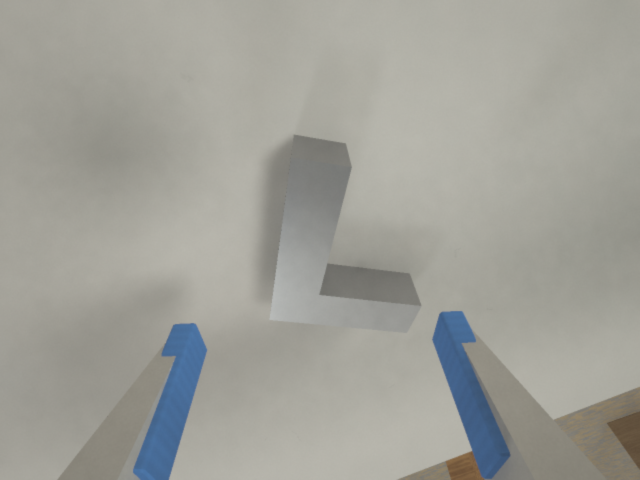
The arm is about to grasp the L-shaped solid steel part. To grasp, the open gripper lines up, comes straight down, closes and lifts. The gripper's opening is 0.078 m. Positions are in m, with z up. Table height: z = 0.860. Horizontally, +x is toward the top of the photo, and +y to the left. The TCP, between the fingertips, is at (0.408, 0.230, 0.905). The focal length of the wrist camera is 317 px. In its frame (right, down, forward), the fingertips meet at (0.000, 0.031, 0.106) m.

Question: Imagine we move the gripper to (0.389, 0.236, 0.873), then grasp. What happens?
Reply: A finger hits the L-shaped solid steel part on the way in.

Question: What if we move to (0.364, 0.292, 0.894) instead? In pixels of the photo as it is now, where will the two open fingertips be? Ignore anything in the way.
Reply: (89, 381) and (264, 373)
